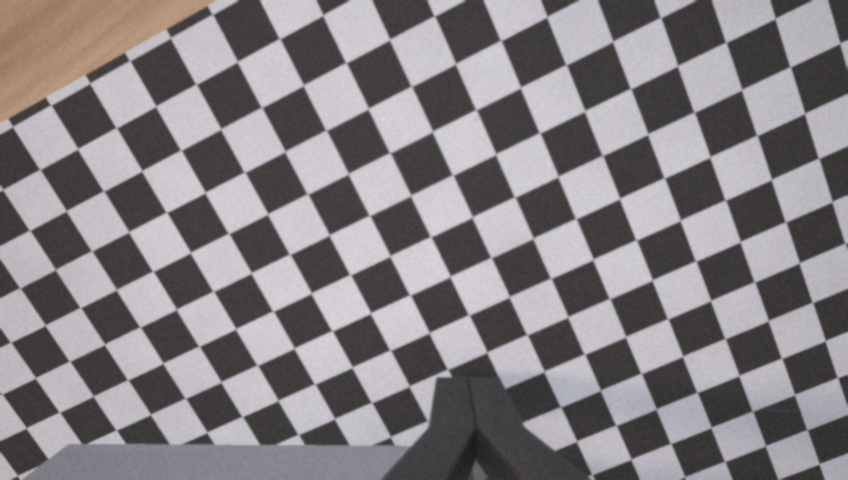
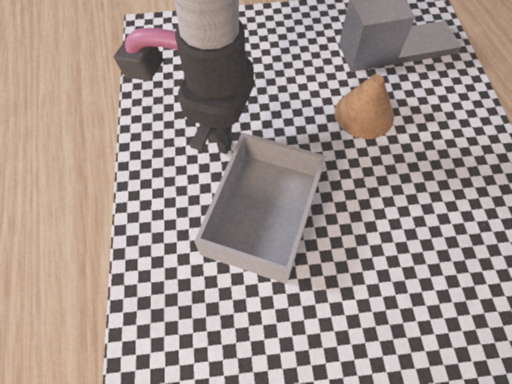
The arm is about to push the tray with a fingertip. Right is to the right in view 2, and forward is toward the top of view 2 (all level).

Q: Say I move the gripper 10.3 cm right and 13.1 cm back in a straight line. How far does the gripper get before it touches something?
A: About 1.8 cm
